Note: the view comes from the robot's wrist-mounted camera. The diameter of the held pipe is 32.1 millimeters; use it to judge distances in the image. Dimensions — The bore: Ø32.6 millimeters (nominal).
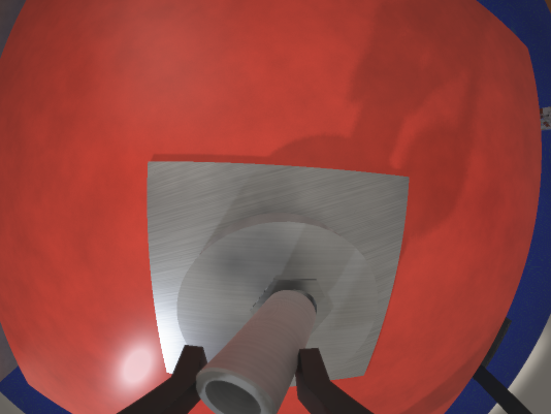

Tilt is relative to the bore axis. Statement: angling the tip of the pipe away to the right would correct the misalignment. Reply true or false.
false
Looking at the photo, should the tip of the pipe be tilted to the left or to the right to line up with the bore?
To the left.
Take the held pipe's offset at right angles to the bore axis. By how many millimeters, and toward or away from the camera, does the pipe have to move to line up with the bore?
4.1 mm away from the camera.
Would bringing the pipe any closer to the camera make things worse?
Yes
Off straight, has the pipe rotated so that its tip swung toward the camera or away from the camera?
Away from the camera
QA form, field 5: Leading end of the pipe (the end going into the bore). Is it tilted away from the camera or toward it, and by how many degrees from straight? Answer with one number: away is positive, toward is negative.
9.2°
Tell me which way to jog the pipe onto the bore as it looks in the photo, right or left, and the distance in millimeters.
Right, 1.8 millimeters
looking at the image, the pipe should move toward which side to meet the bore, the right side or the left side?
the right side
